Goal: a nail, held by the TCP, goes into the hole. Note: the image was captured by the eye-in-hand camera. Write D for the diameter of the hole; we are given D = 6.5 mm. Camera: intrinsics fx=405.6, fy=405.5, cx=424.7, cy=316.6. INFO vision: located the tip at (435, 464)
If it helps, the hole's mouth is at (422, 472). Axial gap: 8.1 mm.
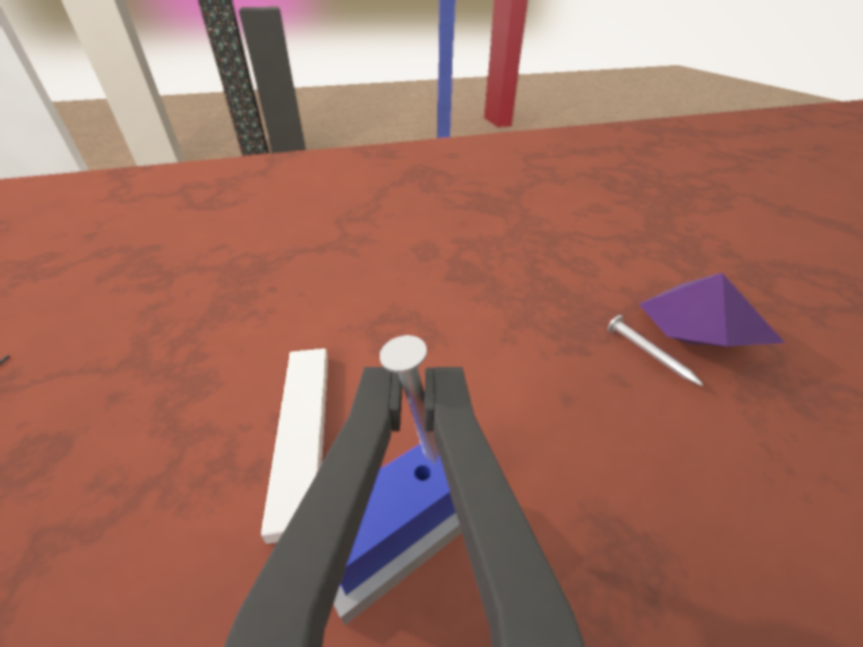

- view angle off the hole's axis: 29°
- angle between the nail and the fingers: 89°
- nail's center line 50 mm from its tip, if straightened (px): (438, 369)
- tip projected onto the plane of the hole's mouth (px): (435, 475)
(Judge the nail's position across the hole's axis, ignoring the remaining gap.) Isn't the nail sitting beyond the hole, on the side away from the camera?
No
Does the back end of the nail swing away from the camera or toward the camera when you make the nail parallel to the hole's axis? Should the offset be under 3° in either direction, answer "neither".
neither
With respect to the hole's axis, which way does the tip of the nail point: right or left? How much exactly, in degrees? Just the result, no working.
right, 10°
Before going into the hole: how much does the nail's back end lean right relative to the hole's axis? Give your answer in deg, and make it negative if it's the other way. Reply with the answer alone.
-10
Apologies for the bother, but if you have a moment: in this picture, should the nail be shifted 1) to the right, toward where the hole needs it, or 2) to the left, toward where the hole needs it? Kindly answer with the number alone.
2
